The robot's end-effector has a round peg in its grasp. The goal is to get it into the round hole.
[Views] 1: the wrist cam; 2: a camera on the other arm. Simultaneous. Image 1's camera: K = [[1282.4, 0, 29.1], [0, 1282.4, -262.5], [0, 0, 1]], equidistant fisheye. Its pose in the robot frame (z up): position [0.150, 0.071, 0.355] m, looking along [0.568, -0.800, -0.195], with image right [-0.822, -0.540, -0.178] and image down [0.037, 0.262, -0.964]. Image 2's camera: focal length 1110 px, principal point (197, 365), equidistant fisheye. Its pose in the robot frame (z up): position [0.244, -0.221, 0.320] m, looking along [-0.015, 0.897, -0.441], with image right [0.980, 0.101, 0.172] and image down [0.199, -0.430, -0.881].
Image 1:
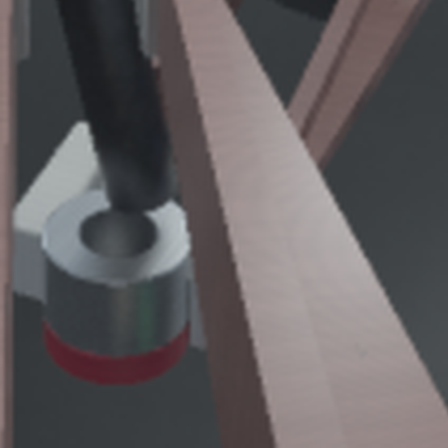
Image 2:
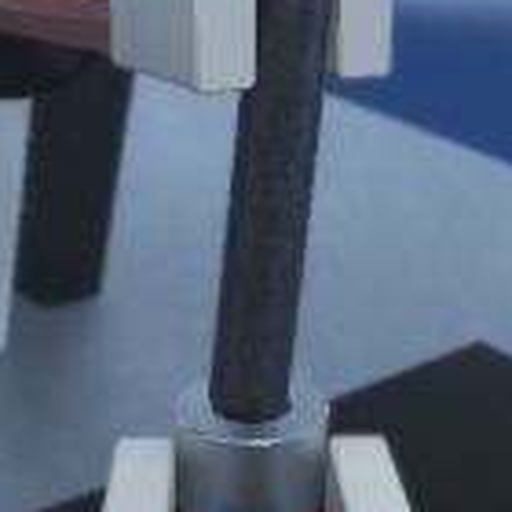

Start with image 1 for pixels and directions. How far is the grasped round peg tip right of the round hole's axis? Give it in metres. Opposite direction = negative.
0.0034
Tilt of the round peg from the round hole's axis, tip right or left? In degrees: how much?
10 deg right
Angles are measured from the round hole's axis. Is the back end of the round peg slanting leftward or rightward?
It slants leftward.
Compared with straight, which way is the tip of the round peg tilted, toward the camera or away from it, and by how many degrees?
Away from the camera, 7°
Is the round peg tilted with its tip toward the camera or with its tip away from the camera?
It's tilted 7° with its tip away from the camera.
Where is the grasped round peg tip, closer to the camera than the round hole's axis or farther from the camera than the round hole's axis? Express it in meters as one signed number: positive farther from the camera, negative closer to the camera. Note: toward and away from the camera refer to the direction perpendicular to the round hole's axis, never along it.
0.0061
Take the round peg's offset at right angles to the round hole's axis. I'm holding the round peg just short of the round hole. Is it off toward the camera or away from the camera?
It's off away from the camera.
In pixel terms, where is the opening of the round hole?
(118, 232)
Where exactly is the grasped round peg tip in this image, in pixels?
(141, 188)
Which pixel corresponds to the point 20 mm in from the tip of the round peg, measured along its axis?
(120, 96)
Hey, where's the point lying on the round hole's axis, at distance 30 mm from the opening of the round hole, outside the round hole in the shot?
(121, 76)
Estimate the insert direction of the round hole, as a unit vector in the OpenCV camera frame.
[0.02, 0.95, 0.31]
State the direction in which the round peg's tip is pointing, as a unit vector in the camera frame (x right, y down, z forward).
[0.21, 0.89, 0.40]
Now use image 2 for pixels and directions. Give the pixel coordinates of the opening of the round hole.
(250, 404)
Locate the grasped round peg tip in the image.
(247, 399)
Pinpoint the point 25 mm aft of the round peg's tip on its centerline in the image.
(266, 231)
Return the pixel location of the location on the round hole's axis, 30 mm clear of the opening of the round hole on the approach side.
(251, 218)
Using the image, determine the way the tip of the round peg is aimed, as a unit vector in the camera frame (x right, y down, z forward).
[-0.10, 0.96, 0.25]
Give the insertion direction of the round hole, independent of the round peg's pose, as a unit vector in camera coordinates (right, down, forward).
[0.02, 0.91, 0.42]
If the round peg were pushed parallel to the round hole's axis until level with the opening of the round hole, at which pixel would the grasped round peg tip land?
(247, 425)
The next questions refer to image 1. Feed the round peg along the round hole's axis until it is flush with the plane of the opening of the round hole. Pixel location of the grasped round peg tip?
(140, 208)
